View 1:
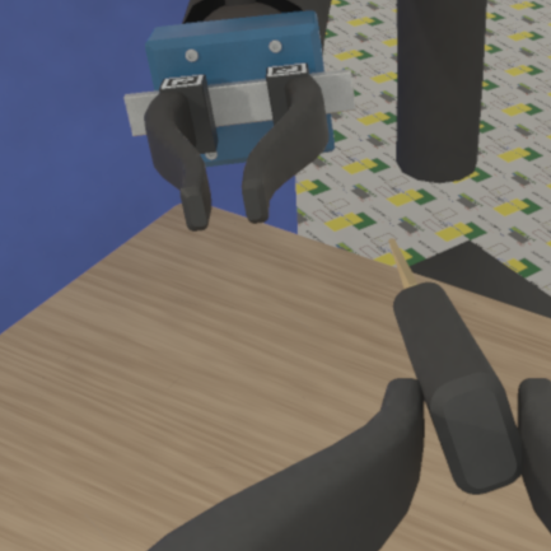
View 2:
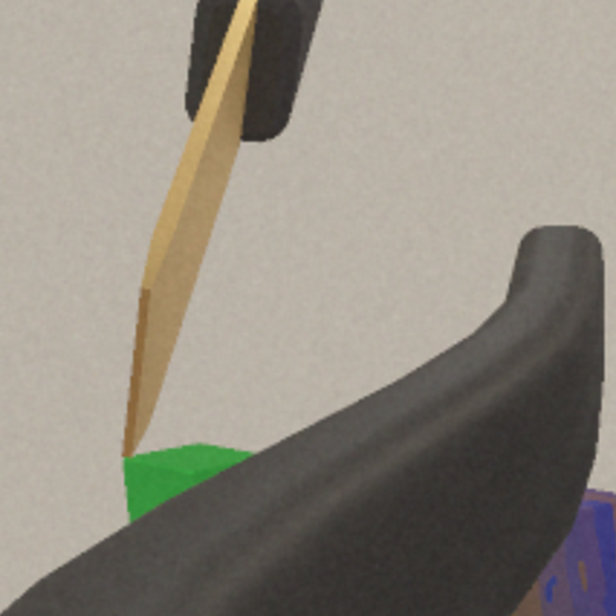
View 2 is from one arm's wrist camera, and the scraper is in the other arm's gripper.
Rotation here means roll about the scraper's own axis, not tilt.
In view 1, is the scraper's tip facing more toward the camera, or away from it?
Away
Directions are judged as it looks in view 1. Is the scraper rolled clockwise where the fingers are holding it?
No
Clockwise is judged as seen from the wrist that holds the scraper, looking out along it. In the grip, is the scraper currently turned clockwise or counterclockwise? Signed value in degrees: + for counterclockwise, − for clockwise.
17
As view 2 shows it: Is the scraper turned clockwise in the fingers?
Yes
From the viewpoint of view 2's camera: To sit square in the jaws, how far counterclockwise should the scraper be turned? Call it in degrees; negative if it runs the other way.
17
